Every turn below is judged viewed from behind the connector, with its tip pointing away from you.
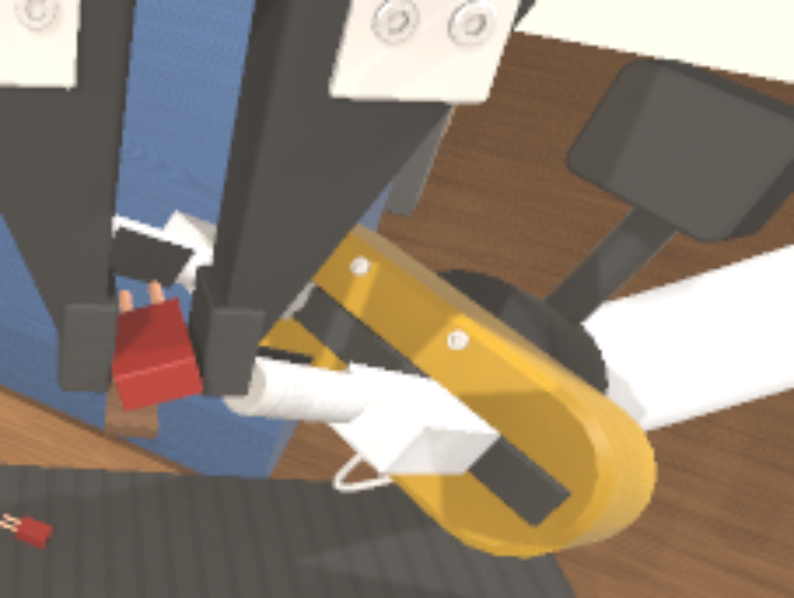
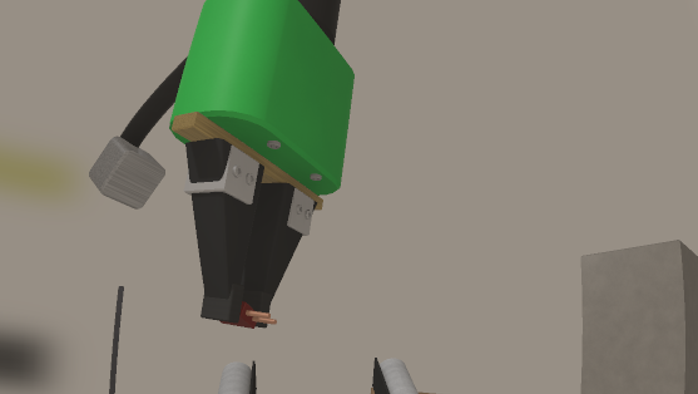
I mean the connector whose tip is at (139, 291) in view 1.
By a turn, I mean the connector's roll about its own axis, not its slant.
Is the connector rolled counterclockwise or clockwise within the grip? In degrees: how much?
counterclockwise, 20°
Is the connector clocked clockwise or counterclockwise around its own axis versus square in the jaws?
counterclockwise
